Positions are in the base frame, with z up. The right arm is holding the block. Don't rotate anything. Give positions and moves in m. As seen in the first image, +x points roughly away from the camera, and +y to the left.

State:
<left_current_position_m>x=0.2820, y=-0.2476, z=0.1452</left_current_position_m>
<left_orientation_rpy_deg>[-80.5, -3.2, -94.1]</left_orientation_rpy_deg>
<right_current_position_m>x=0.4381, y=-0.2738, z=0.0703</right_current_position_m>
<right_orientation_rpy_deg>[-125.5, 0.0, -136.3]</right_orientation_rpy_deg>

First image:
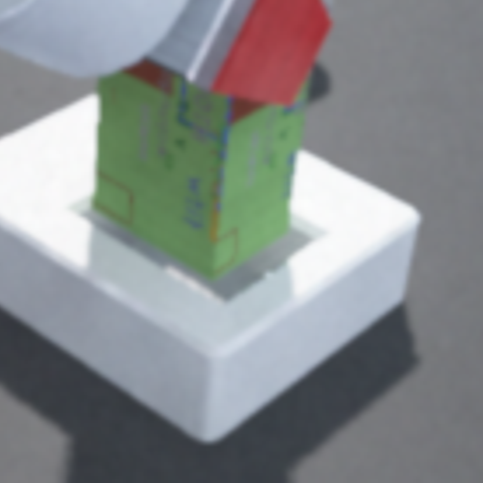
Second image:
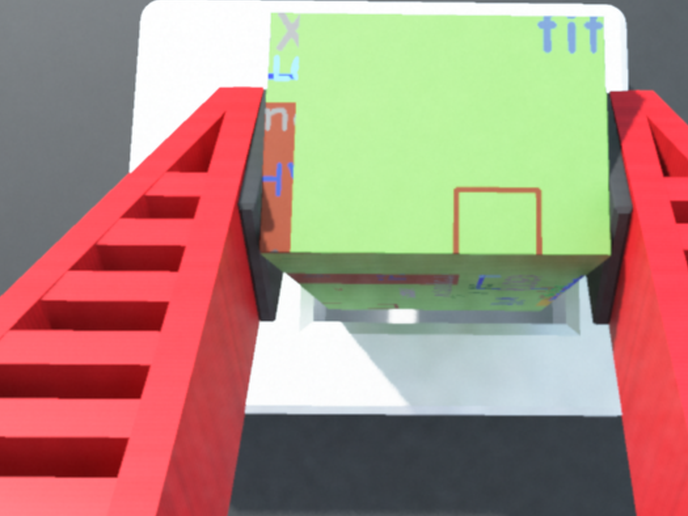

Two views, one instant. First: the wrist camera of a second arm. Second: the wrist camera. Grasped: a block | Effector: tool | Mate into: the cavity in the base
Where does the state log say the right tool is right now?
x=0.4381, y=-0.2738, z=0.0703
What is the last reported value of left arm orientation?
[-80.5, -3.2, -94.1]
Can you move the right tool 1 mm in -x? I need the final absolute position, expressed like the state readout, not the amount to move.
x=0.4371, y=-0.2738, z=0.0703
